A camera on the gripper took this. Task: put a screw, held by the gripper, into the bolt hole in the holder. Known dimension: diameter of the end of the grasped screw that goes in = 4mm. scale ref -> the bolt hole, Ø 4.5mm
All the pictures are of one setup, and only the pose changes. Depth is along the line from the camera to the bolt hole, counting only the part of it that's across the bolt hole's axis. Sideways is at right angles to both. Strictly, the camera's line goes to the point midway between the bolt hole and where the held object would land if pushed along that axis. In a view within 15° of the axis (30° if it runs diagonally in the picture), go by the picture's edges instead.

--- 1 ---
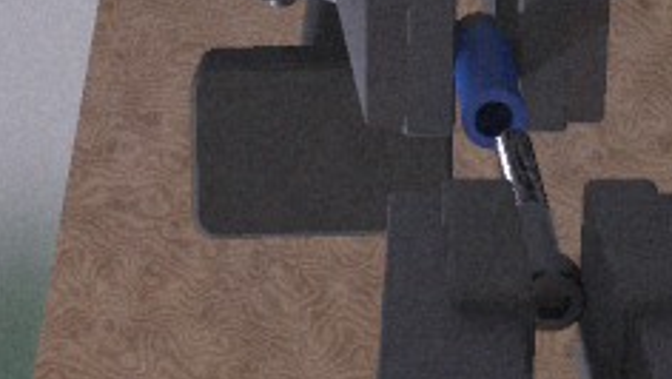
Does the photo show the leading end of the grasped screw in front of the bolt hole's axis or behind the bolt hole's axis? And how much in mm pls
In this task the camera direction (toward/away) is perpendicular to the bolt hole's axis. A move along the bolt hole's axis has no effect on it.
1.3 mm in front
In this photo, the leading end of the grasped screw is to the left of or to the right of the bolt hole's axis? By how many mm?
1.5 mm right
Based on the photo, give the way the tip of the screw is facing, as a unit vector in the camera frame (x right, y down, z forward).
[-0.02, -0.25, 0.97]

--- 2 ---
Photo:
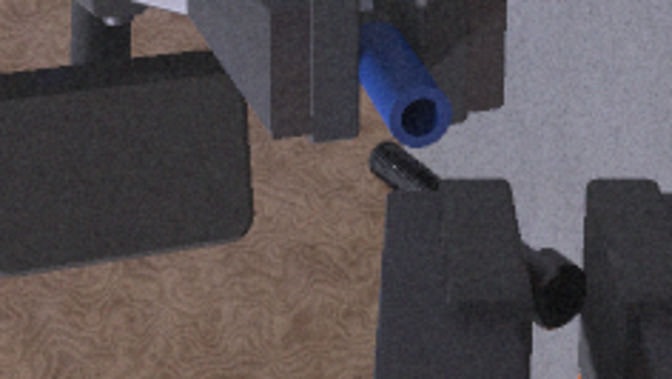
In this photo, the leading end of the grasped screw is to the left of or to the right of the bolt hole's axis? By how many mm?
6.6 mm left
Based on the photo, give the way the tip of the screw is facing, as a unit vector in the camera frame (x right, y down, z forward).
[-0.51, -0.22, 0.83]

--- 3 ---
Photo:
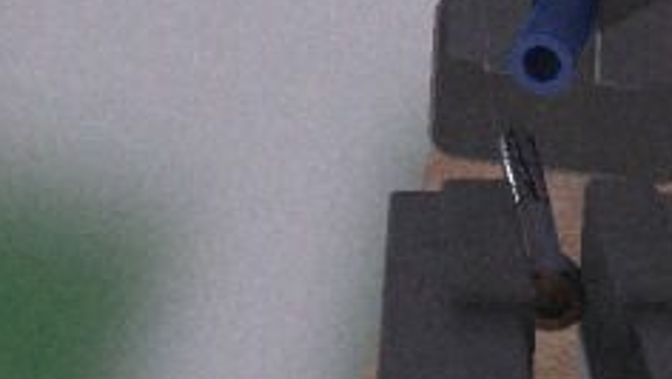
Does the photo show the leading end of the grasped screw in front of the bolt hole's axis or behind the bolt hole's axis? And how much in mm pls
2.8 mm behind
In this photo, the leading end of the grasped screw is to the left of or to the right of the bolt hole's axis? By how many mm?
1.4 mm right
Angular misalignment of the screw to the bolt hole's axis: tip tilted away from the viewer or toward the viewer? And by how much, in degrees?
9.3° away
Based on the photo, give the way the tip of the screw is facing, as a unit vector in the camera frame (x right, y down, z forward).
[-0.01, -0.25, 0.97]

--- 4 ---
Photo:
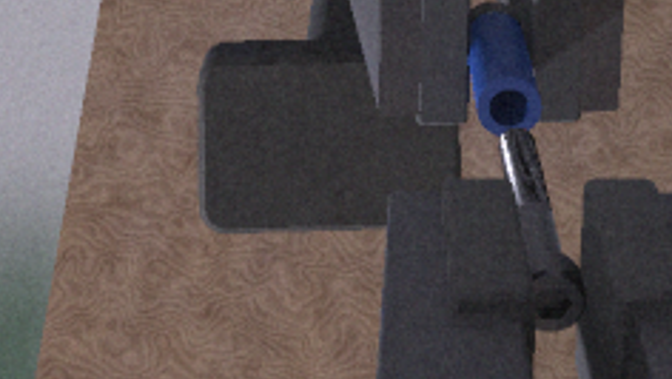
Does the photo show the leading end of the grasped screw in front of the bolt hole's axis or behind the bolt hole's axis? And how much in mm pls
0.0 mm
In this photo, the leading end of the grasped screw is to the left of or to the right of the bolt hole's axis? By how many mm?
0.0 mm
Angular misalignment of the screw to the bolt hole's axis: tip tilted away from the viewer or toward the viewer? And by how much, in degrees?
0.0°
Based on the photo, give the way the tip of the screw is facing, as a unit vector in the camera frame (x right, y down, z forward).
[-0.01, -0.25, 0.97]
